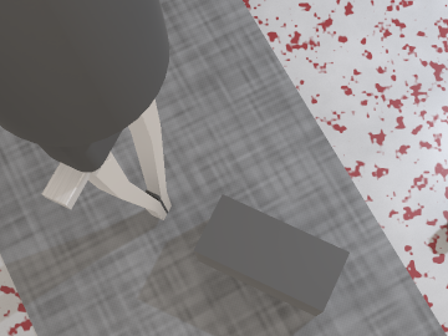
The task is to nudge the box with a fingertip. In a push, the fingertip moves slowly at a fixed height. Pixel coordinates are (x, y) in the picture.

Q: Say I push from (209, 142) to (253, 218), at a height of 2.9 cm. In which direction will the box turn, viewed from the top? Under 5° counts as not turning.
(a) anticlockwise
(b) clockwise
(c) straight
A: a
